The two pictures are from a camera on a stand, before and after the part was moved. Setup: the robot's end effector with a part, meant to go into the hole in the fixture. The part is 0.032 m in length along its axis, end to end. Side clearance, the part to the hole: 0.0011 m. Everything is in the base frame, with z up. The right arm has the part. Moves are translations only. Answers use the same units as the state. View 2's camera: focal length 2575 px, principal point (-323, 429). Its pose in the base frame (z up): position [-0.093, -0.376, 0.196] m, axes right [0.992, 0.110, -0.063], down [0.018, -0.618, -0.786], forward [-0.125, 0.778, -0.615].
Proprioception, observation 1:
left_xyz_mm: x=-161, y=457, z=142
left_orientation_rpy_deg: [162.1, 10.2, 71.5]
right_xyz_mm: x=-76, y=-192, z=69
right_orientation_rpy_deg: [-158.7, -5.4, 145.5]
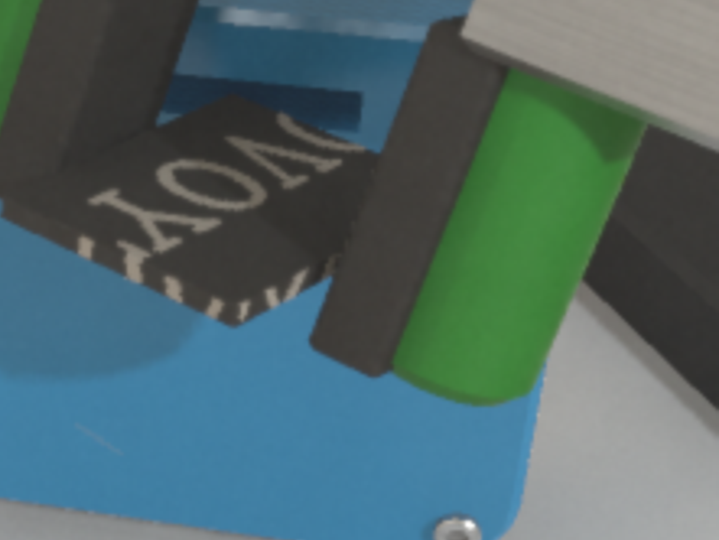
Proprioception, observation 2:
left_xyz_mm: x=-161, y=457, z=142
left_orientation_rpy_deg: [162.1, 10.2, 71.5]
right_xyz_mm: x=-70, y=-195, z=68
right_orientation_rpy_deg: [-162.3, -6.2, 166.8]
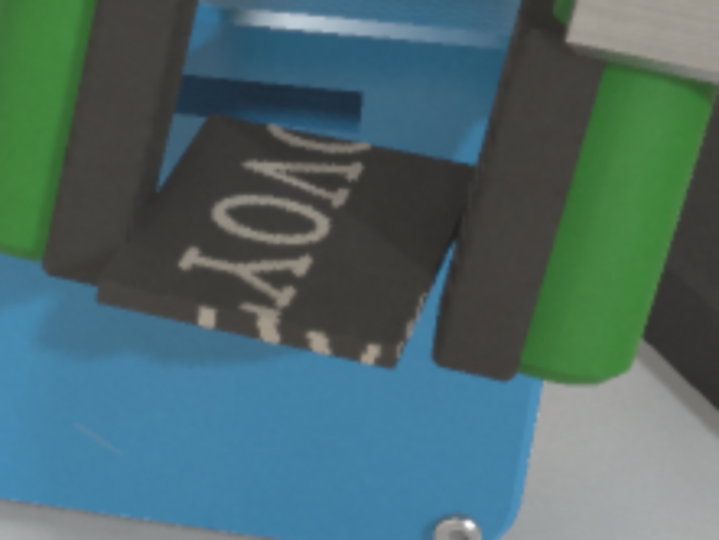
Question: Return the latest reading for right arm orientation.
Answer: [-162.3, -6.2, 166.8]
